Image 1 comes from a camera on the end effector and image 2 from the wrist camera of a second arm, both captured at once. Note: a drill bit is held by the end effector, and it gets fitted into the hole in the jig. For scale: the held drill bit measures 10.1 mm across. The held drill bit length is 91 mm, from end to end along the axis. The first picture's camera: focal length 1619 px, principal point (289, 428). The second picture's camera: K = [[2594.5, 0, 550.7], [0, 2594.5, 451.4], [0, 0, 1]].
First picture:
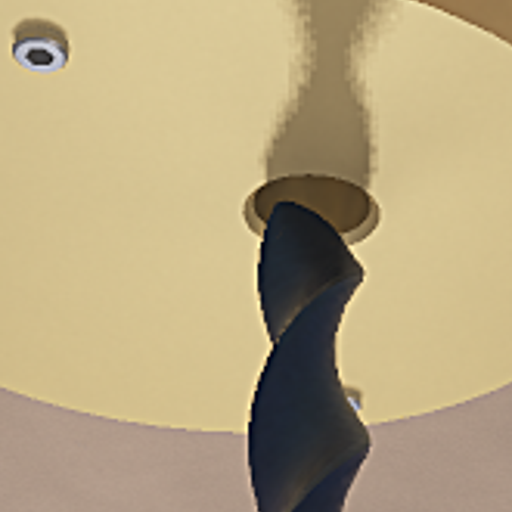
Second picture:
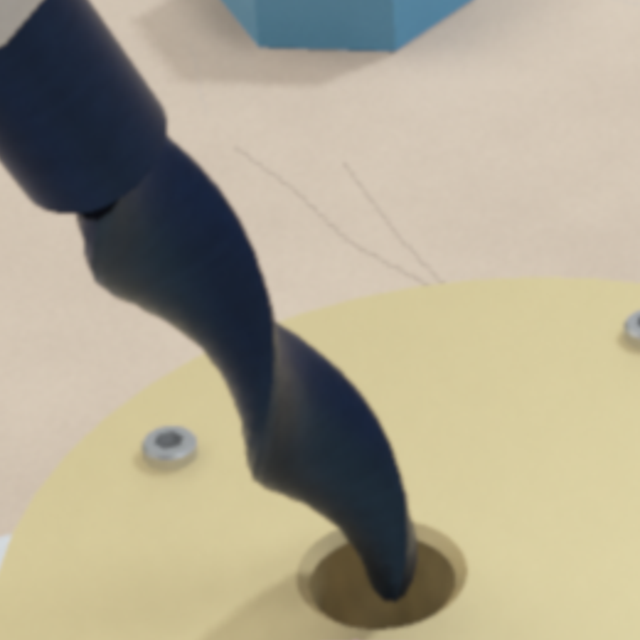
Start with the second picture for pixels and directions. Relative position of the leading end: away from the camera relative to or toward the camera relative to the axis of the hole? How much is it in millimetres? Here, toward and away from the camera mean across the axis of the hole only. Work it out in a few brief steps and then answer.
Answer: The second picture: leading end at (389, 547), hole at (381, 573)
The first picture: leading end at (311, 236), hole at (311, 214)
Let g be the gap along the axis, d the offset away from the second picture's camera, and s the offset to the right in the second picture
s ≈ 0.7 mm
In the second picture it looks 1.9 mm out along the axis: 0.76 g + 0.65 d = 1.9
In the first picture it looks 0.1 mm across the axis (right is positive): 0.72 d - 0.69 s = 0.1
Solving: g = 1.8 mm, d = 0.8 mm
=> away, 0.8 mm
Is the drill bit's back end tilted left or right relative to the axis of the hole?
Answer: left
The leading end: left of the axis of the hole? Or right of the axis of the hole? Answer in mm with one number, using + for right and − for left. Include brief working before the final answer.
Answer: Leading end at (389, 547), hole at (381, 573)
Gap along the axis ≈ 1.8 mm
Pushed straight in, it lands at (390, 565)
Its miss has a component of 9.1 px right
Scale that way ≈ 12.9 px/mm
Offset = 9.1 / 12.9 = 0.7 mm
=> 0.7
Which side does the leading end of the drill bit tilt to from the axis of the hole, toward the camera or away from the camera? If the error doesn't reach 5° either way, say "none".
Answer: away
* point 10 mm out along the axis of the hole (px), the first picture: (307, 304)
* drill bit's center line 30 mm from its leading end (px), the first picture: (309, 427)
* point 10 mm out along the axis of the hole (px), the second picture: (375, 471)
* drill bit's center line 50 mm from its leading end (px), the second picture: (99, 157)
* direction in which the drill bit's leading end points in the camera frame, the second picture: [0.31, 0.51, 0.80]
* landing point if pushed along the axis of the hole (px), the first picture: (312, 220)
